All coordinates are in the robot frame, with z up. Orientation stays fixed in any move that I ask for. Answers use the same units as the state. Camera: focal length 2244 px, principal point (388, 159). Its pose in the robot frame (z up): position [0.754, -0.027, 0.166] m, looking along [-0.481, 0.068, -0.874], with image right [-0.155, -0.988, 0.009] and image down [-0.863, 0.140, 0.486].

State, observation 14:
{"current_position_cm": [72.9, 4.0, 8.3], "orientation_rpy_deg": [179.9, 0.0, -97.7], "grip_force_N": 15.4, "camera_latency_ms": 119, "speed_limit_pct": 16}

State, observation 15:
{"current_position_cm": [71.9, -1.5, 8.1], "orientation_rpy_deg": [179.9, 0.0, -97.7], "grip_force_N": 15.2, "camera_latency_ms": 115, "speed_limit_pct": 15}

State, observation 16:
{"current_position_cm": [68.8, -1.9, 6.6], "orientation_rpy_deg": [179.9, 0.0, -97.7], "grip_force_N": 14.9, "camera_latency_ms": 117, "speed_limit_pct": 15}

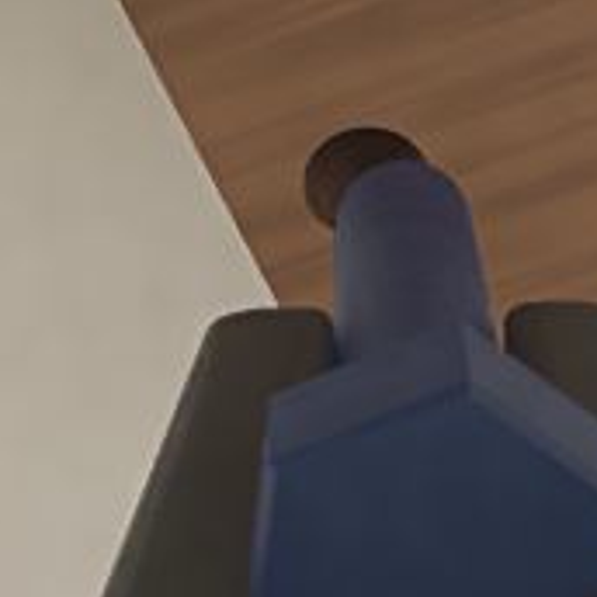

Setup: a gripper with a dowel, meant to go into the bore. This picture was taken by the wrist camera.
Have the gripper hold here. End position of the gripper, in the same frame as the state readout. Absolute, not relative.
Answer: [68.8, -1.9, 6.6]
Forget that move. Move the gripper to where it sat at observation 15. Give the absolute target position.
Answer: [71.9, -1.5, 8.1]
